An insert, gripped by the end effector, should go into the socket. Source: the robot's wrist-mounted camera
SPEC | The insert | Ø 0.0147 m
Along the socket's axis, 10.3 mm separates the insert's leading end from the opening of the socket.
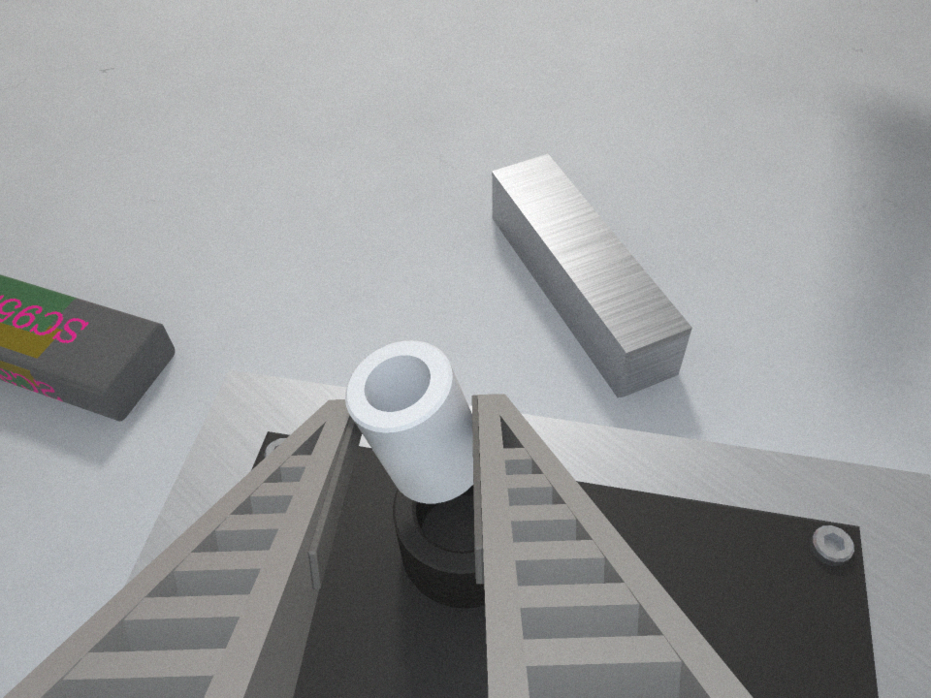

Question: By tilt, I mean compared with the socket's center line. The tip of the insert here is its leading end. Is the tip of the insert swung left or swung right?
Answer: It's swung right.
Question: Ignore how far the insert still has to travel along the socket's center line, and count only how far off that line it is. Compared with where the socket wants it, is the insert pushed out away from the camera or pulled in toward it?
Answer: Pushed out
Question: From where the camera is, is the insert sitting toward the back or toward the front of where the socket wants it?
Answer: back
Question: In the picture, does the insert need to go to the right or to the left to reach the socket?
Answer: It needs to go to the right.
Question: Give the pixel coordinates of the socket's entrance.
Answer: [462, 505]
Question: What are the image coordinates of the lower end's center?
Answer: [438, 458]
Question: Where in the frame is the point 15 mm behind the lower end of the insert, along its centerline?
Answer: [408, 403]
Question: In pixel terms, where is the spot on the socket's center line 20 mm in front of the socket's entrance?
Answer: [457, 436]
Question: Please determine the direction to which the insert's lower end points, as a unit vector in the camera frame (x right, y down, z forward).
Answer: [0.24, 0.61, 0.76]
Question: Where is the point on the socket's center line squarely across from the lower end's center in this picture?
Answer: [460, 472]
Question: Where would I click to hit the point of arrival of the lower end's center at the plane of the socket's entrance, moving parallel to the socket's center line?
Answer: [441, 492]
